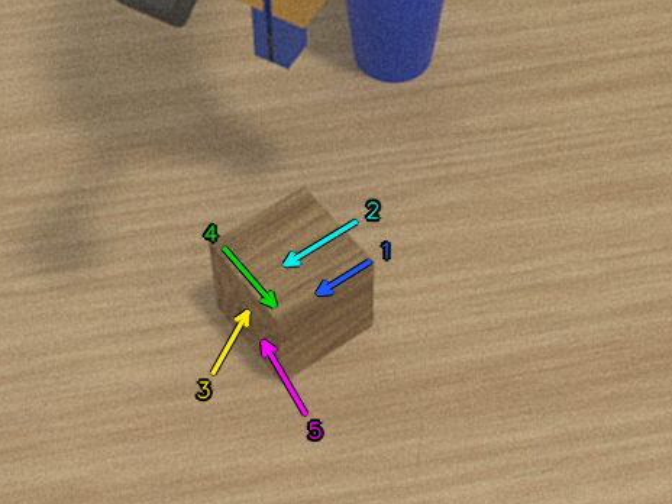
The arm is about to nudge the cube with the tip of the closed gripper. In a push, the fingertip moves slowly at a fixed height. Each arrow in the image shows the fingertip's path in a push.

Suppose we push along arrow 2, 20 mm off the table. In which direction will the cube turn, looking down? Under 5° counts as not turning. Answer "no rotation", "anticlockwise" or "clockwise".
anticlockwise
